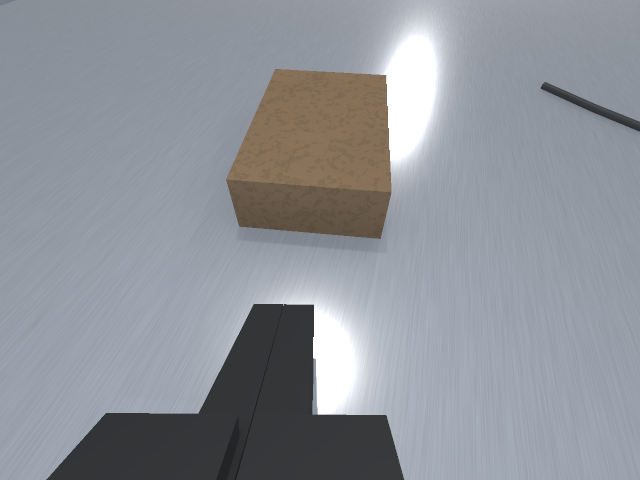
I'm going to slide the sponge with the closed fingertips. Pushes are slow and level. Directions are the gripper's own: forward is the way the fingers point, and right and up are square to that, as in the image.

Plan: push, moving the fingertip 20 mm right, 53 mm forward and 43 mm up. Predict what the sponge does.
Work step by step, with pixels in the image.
The push goes from [284, 339] to [343, 185].
In the image, it goes mostly up.
The center of mass is at [320, 142].
The push's line passes right of the center of mass.
Pushing up, right of the center of mass, turns it counterclockwise.
Answer: It slides, and turns counterclockwise by about 10° (seen from above).
